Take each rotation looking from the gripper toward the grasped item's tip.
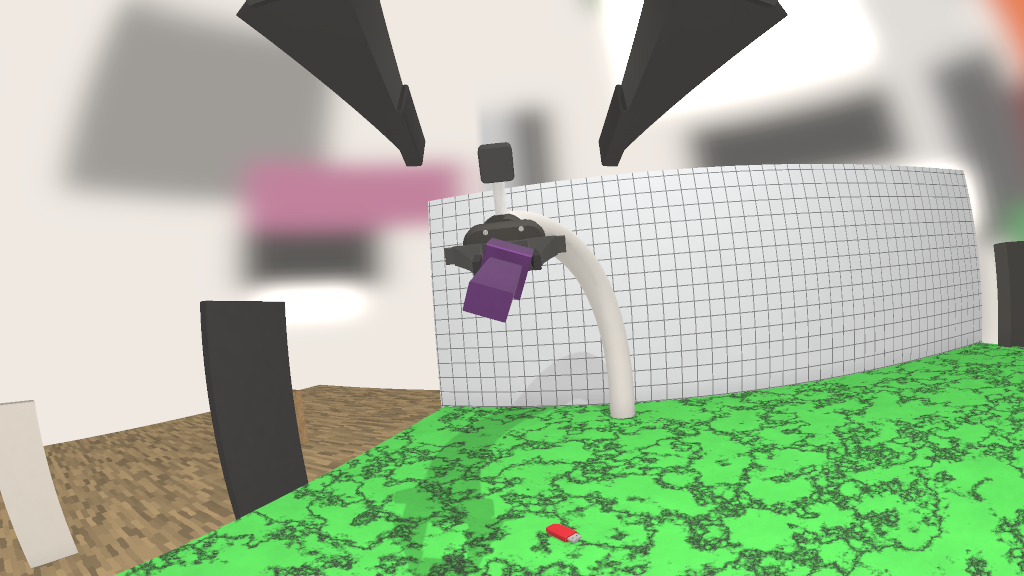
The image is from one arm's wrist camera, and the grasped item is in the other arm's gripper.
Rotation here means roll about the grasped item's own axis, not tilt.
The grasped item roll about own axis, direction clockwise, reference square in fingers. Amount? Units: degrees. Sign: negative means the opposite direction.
-21

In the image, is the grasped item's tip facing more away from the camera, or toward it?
Toward
